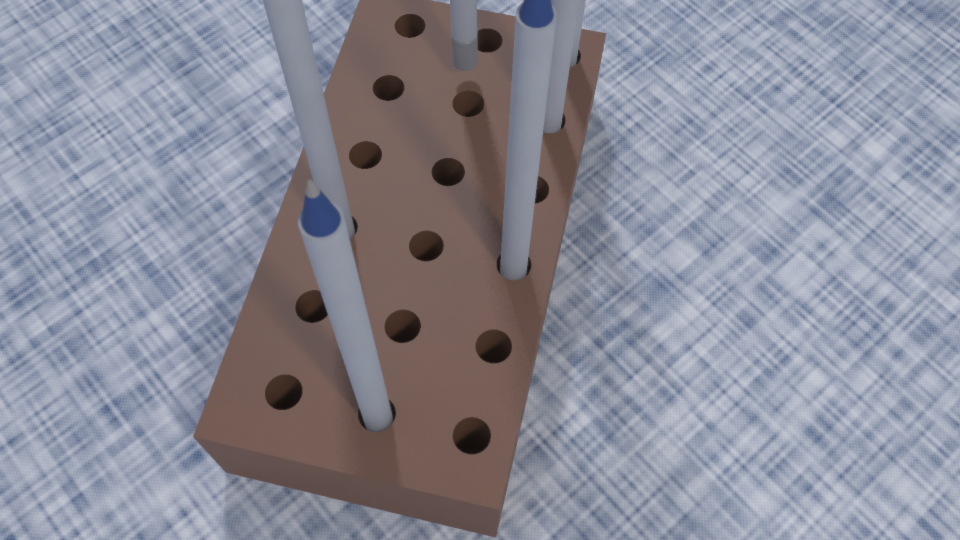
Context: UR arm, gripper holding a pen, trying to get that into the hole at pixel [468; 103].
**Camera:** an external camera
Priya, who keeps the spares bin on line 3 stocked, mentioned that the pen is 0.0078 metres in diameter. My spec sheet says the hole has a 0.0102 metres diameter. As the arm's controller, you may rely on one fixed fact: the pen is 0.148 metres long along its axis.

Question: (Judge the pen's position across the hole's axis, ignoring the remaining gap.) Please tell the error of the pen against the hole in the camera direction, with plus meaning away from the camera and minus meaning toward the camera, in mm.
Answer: +10 mm
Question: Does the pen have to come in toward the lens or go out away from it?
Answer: in
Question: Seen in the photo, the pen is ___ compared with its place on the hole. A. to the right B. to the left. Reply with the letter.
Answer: B
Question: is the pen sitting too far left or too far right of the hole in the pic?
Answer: too far left
